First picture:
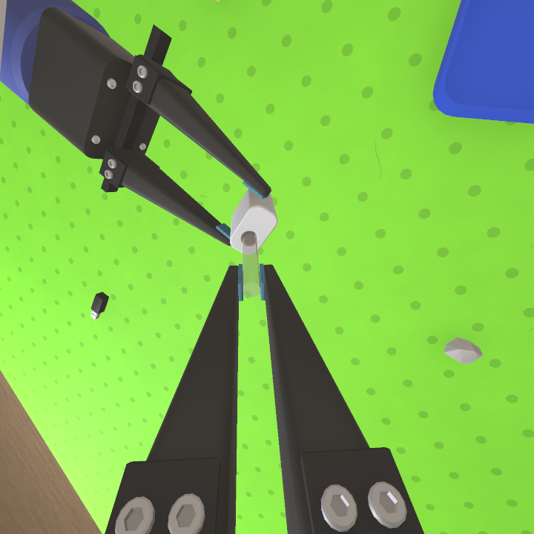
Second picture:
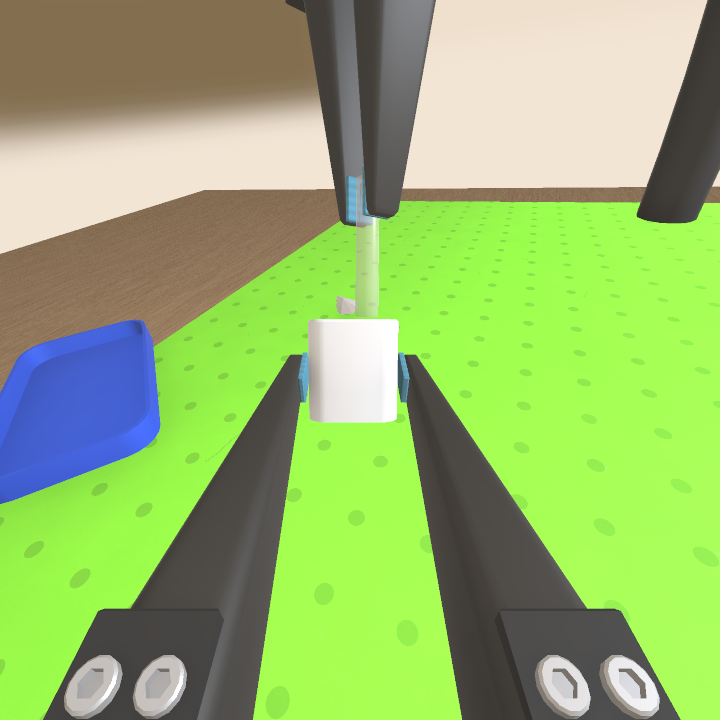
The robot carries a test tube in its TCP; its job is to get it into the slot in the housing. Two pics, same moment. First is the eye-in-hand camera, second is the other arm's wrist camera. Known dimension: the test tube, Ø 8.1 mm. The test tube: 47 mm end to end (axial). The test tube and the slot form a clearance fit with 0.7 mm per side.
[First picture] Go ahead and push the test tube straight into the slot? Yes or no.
Yes. It's lined up and straight, so slide it straight in.
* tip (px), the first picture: (249, 239)
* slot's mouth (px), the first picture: (249, 238)
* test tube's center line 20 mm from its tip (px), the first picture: (250, 257)
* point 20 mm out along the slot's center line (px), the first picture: (250, 256)
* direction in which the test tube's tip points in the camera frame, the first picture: [-0.05, -0.57, 0.82]
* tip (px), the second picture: (366, 317)
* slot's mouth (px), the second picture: (366, 319)
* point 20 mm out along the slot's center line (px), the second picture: (366, 262)
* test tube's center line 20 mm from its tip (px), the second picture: (367, 259)
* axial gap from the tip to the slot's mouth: 0.8 mm
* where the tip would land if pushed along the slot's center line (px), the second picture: (366, 319)
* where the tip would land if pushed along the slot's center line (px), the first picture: (249, 238)
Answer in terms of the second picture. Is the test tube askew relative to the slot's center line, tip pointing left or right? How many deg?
0.0°
